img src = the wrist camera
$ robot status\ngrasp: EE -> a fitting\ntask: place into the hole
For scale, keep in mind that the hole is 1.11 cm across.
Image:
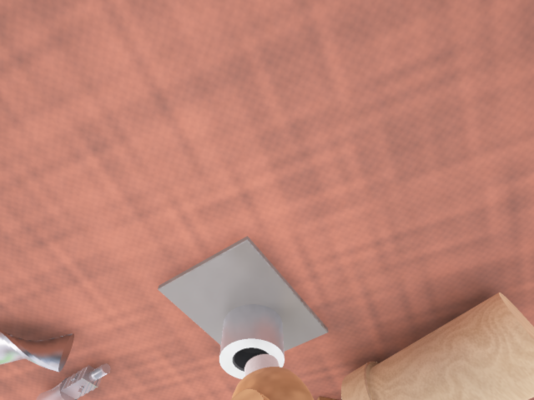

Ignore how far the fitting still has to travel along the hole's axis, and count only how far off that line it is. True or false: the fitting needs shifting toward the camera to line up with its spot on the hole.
False
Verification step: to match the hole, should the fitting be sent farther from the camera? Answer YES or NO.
YES
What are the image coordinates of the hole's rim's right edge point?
(269, 360)
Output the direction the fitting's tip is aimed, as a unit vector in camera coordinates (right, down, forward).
[-0.20, -0.49, 0.85]
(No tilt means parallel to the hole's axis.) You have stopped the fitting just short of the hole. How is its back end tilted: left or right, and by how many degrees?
Right, 11°
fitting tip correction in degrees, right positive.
11
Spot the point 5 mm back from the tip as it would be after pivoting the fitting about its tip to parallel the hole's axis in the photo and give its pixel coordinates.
(261, 381)
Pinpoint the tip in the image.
(261, 365)
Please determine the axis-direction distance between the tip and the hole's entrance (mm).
6.4
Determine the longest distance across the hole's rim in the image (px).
36
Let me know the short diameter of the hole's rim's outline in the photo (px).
23
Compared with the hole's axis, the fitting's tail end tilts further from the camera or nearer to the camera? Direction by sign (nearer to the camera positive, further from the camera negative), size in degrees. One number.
1
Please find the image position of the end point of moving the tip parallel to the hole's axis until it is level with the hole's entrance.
(261, 345)
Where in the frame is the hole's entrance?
(251, 360)
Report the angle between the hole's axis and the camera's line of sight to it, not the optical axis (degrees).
54
